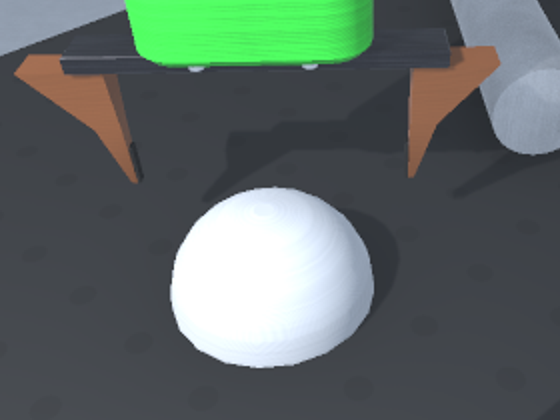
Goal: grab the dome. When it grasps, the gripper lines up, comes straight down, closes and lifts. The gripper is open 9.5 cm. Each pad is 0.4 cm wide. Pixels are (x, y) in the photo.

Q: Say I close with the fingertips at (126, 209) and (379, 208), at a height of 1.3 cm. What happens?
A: A finger catches its edge, and pushes it aside.
